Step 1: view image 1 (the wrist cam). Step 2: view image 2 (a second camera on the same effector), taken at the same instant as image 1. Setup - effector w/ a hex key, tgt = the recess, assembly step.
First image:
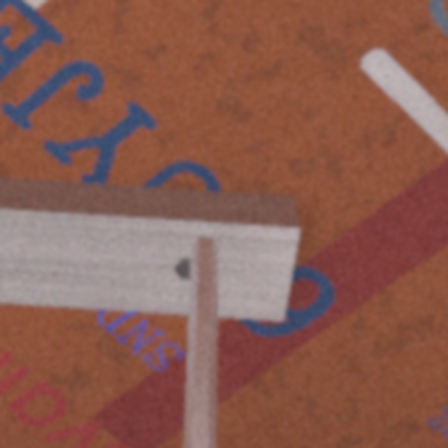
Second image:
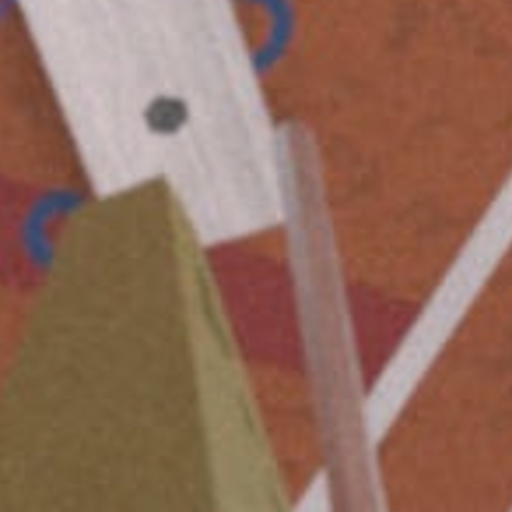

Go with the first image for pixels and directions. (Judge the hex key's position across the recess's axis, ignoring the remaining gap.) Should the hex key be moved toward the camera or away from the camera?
away from the camera

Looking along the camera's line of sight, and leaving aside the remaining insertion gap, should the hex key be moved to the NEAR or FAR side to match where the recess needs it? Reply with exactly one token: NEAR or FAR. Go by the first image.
FAR

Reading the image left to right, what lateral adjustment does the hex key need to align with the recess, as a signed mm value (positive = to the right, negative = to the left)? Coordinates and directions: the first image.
-2.7 mm

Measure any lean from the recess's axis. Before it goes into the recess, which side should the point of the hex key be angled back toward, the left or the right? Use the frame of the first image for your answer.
It should be angled back toward the left.

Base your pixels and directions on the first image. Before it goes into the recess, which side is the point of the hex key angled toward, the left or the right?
It's angled toward the right.
